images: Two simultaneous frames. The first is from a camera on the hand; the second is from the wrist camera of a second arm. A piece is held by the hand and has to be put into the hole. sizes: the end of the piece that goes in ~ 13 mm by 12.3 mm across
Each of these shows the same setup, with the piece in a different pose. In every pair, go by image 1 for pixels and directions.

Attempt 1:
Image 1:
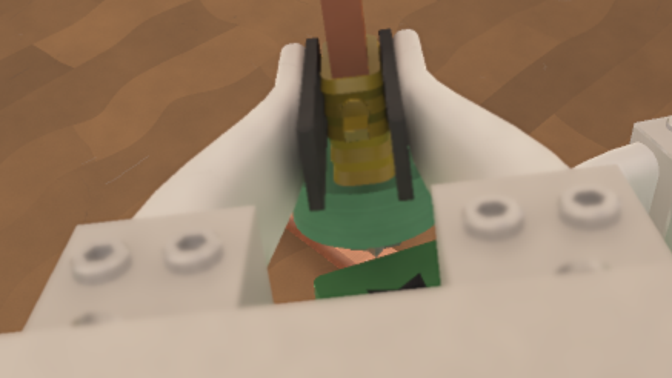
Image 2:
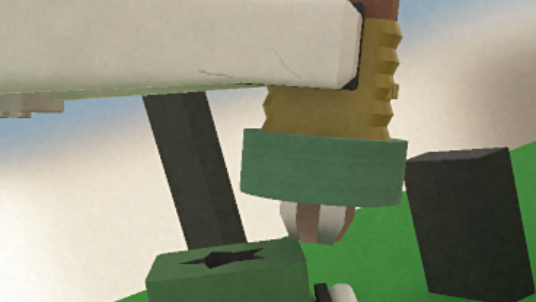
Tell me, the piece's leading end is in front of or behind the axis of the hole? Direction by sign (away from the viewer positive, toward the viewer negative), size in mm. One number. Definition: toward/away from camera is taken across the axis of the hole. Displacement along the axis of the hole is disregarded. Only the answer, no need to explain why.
+15

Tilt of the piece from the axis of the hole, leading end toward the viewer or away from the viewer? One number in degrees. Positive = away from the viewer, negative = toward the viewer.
-10

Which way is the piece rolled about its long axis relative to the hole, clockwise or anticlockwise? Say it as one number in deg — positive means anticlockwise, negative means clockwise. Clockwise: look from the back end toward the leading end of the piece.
-19

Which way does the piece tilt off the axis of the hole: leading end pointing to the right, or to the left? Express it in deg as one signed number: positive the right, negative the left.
+4
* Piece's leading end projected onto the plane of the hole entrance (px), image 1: (375, 247)
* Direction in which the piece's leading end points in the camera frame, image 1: [0.13, 0.92, 0.38]

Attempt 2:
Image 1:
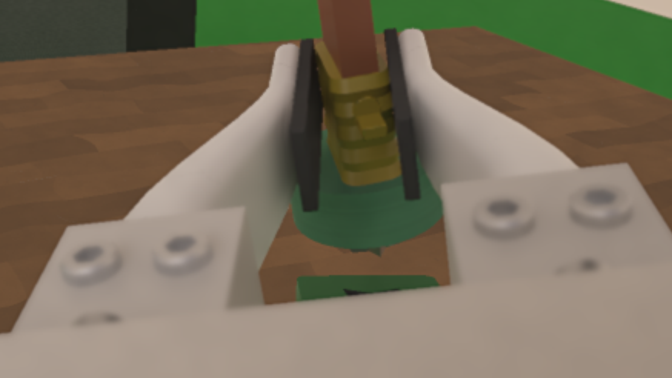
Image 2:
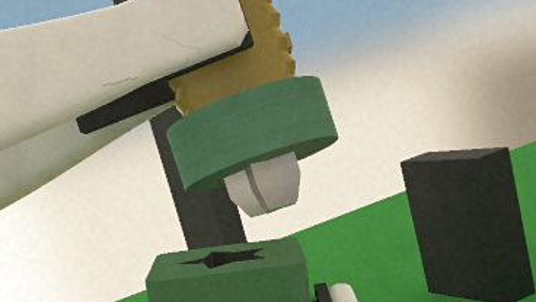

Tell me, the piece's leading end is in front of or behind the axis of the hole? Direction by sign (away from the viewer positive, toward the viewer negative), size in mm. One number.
+10

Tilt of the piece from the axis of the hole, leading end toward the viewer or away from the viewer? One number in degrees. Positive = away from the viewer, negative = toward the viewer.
+14

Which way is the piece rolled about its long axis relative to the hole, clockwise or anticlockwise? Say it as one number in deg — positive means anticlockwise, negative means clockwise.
+2

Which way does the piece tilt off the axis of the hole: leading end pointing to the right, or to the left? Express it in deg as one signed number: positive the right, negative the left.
+9
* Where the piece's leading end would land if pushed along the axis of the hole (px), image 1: (372, 282)
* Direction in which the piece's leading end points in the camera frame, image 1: [0.13, 0.92, 0.38]
